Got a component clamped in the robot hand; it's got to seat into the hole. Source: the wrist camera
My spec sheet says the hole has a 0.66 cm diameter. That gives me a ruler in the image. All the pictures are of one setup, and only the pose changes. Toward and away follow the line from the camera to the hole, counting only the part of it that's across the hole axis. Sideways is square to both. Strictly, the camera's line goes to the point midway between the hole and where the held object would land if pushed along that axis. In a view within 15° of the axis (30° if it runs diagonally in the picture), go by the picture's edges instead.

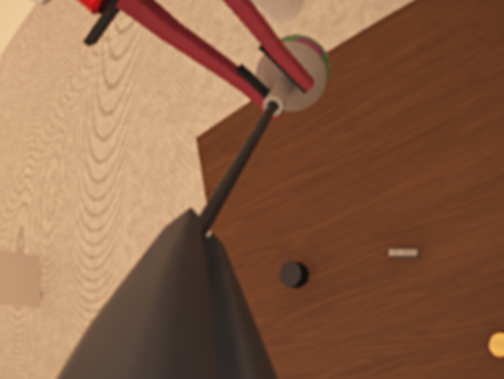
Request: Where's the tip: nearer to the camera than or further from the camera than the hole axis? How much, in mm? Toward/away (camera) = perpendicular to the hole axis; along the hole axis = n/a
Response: 0.0 mm
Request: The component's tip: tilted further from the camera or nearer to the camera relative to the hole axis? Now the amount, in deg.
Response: 0°
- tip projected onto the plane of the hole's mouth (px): (272,106)
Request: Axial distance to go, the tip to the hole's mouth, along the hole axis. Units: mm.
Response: Unclear at this size: roughly 2 to 26 mm. A closer look would help.

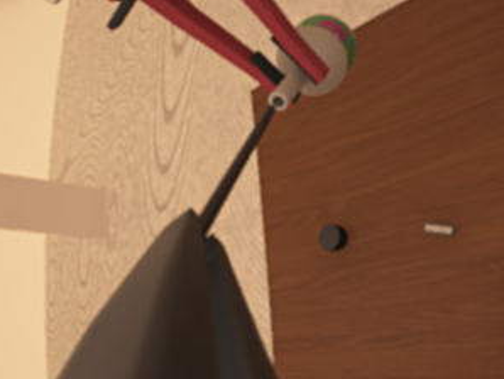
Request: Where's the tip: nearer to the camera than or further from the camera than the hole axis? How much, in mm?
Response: 1.1 mm further
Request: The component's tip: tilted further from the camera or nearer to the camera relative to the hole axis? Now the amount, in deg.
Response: 12° further
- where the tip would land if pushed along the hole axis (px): (276,103)
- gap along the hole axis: 8.3 mm
